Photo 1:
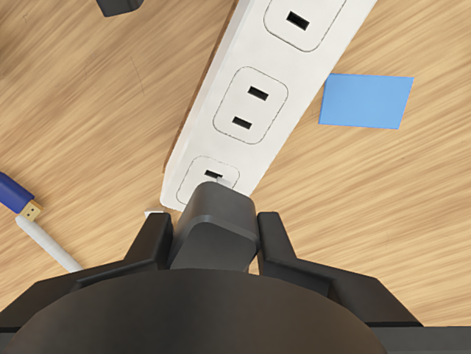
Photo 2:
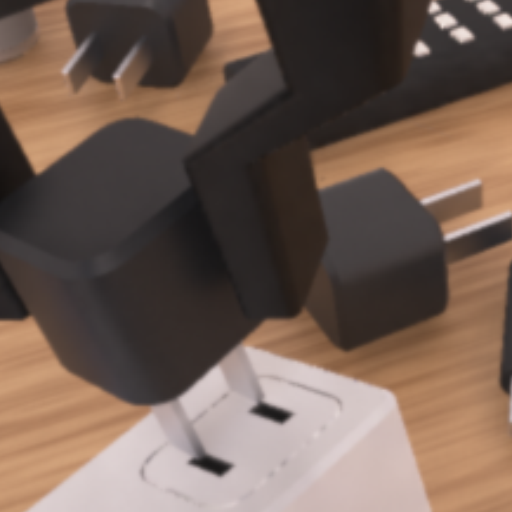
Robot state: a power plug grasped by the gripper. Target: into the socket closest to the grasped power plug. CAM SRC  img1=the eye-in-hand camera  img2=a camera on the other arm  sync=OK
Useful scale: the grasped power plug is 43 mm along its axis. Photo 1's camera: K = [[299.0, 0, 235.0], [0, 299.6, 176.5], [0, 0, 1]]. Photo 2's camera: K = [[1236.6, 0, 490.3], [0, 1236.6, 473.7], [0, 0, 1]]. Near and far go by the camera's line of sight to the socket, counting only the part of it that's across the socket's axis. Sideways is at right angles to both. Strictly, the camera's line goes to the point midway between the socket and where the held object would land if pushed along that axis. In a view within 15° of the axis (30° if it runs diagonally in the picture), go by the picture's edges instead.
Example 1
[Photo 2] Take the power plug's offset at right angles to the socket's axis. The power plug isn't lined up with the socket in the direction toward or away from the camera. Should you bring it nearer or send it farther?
Nearer

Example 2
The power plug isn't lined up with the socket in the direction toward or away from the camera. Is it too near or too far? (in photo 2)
Too far

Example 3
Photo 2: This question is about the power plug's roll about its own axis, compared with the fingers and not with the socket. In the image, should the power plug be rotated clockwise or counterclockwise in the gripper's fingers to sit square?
counterclockwise

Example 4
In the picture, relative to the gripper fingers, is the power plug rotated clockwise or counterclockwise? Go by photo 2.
It's rotated clockwise.

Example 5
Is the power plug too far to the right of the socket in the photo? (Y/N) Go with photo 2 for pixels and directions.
N

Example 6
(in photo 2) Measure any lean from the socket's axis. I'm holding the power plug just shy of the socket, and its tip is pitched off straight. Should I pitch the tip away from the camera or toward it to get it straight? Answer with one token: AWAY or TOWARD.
TOWARD
